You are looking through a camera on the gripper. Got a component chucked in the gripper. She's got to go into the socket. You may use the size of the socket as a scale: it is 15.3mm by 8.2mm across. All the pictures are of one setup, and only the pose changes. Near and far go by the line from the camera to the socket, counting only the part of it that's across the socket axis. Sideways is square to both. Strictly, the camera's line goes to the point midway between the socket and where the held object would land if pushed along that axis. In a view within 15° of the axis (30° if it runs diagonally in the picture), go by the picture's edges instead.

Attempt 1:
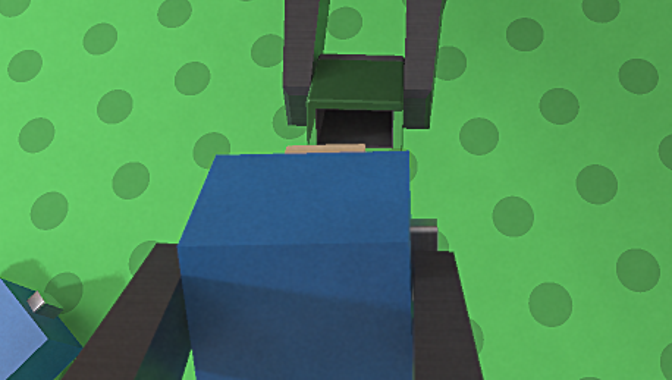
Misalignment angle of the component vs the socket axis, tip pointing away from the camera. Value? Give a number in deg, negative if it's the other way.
1

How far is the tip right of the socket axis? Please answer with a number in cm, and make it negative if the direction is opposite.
-0.42
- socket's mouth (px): [354, 128]
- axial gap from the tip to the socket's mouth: 1.12 cm

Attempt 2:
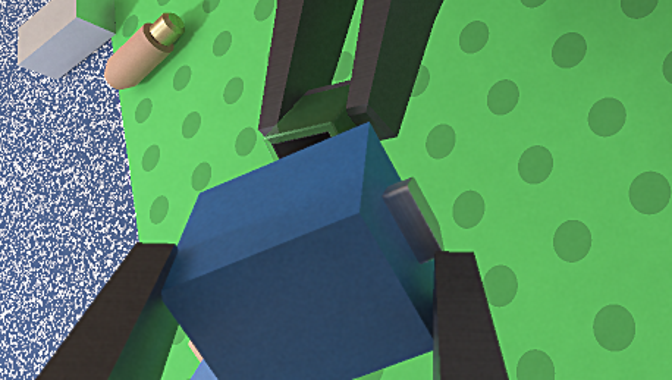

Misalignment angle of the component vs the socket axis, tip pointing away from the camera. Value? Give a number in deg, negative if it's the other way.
13

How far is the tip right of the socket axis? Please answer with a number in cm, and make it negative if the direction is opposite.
0.41
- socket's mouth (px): [307, 154]
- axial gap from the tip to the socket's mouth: 2.17 cm

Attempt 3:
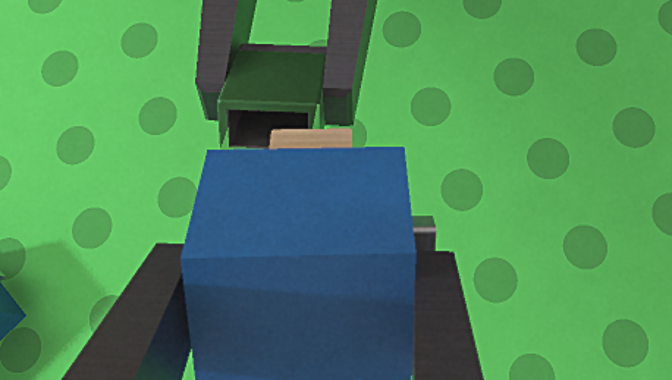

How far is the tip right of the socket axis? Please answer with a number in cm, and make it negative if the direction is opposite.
0.89
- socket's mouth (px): [268, 129]
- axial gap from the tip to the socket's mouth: 0.36 cm

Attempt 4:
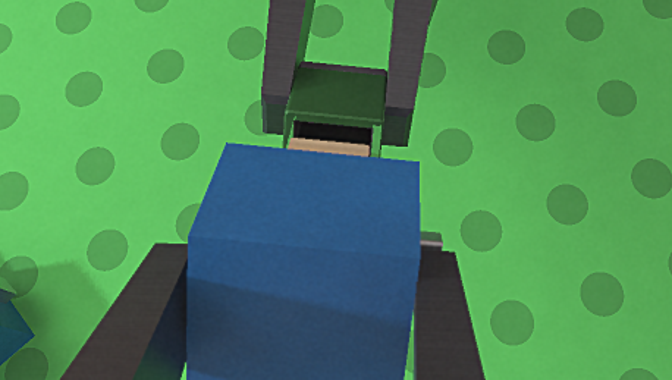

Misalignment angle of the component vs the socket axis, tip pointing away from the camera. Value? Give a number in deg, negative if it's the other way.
0

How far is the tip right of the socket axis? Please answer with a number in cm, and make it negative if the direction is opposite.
-0.01
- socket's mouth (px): [332, 143]
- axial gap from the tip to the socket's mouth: 0.60 cm

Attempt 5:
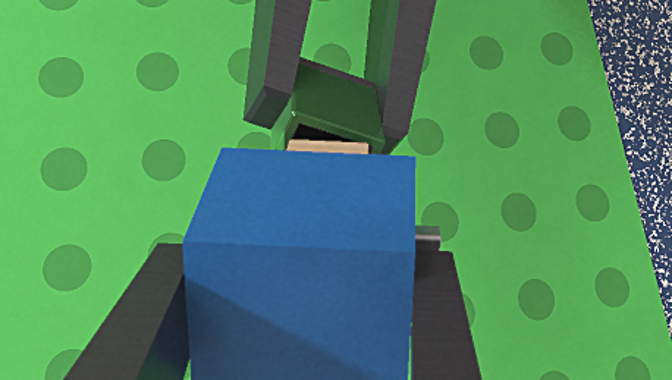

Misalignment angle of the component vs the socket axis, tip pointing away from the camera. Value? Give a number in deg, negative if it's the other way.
4

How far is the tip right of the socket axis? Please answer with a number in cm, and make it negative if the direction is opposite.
0.00
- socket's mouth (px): [328, 152]
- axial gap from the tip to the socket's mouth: 0.22 cm

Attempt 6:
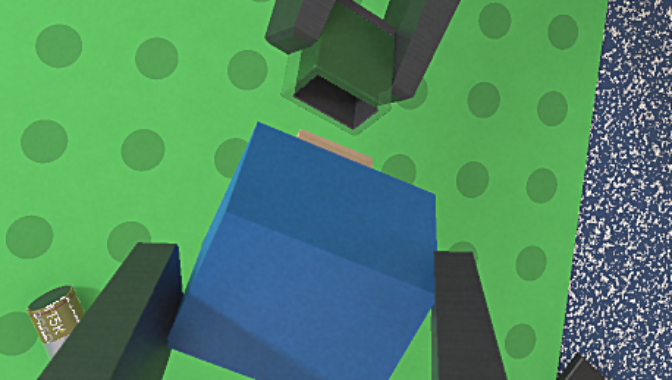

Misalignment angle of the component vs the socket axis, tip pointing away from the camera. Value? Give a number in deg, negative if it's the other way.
22

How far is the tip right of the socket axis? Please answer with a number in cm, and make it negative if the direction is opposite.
0.00
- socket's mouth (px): [335, 103]
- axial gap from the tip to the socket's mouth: 1.41 cm

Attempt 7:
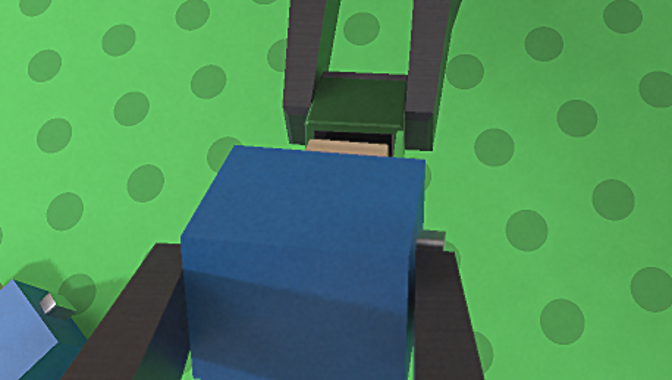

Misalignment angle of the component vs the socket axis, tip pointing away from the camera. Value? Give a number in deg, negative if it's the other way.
-1

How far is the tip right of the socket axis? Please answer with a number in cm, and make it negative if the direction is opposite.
-0.05
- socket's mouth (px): [353, 151]
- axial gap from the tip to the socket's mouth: 0.70 cm

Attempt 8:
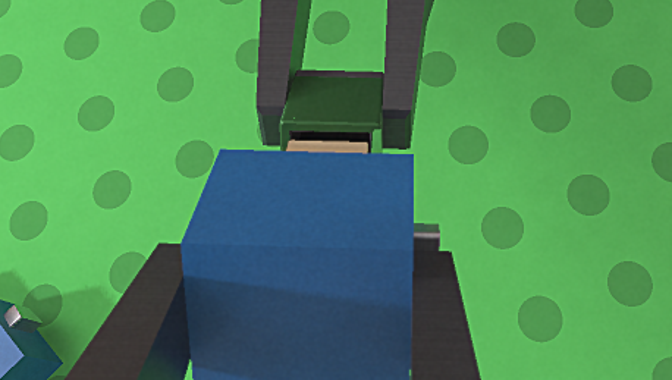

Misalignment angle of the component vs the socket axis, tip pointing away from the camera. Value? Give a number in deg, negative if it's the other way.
0

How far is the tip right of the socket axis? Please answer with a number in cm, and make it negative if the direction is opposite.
0.00
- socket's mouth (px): [330, 151]
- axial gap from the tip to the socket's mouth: 0.29 cm
